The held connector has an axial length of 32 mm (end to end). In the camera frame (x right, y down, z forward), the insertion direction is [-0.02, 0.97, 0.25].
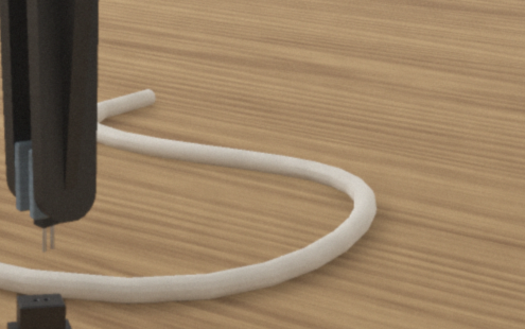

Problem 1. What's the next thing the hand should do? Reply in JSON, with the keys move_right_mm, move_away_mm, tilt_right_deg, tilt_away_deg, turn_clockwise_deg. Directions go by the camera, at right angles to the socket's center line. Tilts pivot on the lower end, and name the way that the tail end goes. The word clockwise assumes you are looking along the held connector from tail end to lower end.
{"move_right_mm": -1.7, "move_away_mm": -2.3, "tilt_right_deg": 0, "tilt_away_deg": 3, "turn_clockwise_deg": 34}

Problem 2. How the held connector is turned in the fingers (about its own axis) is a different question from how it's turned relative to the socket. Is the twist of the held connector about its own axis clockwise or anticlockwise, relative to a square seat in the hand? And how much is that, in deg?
Hard to tell from this view: probably between 14° clockwise and 19° anticlockwise. A closer look or another angle would help.

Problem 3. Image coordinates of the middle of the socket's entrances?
[40, 299]

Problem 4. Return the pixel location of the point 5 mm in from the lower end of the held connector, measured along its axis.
[48, 230]

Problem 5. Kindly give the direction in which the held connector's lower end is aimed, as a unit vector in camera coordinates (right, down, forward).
[-0.02, 0.95, 0.31]

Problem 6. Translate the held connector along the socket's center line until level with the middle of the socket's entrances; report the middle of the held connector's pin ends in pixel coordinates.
[48, 296]

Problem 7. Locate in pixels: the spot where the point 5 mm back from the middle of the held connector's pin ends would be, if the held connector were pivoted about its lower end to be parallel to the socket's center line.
[48, 230]
